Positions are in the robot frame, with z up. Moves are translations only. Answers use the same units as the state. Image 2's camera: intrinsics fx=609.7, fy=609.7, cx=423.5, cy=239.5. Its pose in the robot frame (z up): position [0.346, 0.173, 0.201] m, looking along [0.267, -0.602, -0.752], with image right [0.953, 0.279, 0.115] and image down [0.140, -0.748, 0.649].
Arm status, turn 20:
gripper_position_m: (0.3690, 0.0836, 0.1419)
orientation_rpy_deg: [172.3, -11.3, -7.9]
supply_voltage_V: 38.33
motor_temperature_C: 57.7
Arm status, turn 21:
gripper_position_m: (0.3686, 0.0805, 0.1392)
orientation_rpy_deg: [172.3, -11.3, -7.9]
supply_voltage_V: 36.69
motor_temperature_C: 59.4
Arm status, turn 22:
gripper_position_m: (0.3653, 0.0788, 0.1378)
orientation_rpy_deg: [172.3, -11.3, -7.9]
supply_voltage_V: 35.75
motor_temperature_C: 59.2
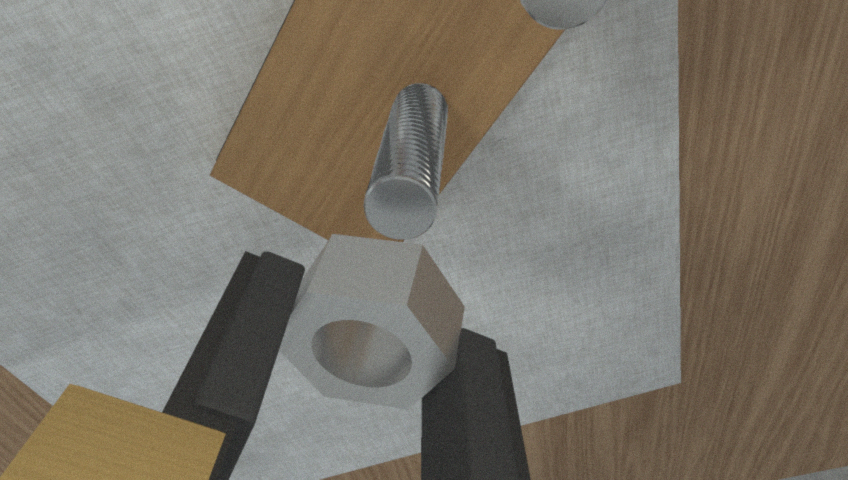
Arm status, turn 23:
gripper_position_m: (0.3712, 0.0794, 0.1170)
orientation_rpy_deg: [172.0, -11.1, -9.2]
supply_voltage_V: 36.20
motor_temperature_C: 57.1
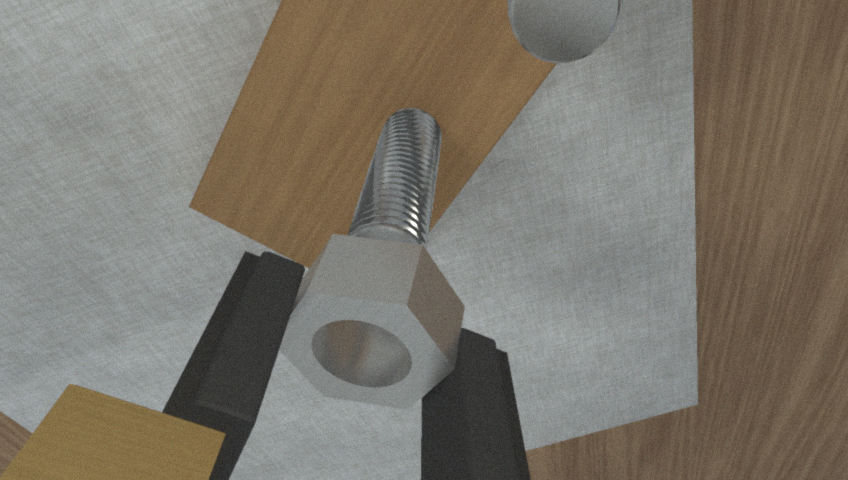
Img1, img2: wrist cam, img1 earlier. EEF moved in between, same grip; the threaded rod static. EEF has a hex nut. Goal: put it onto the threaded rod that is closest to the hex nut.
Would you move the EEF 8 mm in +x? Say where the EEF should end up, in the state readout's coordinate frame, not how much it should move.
(0.3792, 0.0794, 0.1170)
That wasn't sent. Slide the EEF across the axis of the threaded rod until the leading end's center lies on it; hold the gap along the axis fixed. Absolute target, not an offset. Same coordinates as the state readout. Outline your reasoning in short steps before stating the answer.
Now at (0.3712, 0.0794, 0.1170)
Move by (-0.0011, 0.0003, -0.0003)
x: 0.3712 - 0.0011 = 0.3701
y: 0.0794 + 0.0003 = 0.0797
z: 0.1170 - 0.0003 = 0.1167
Final answer: (0.3701, 0.0797, 0.1167)
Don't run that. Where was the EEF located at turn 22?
(0.3653, 0.0788, 0.1378)
